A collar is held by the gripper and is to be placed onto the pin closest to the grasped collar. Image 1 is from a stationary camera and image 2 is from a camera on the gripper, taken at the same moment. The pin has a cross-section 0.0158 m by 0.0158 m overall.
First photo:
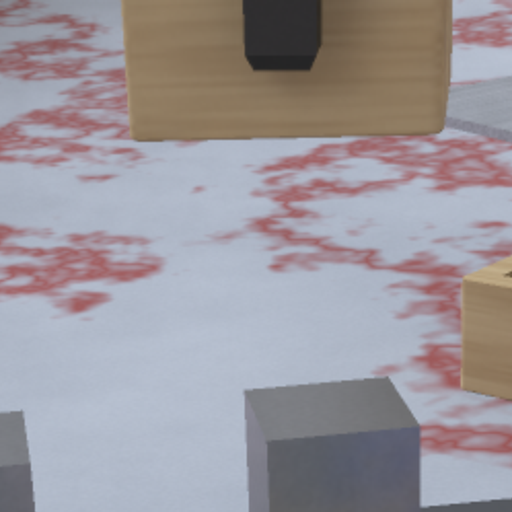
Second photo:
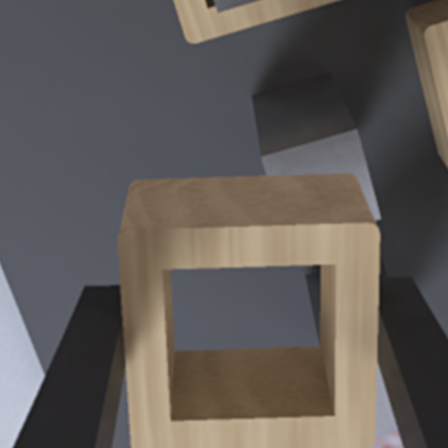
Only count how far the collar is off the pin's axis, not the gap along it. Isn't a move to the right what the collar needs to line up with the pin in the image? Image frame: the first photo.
Yes
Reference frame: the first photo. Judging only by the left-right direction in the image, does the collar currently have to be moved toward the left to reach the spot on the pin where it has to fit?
No
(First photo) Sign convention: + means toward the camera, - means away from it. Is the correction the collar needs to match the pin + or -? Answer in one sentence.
The correction is +.
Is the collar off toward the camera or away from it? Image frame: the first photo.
away
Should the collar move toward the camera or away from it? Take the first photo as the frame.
toward
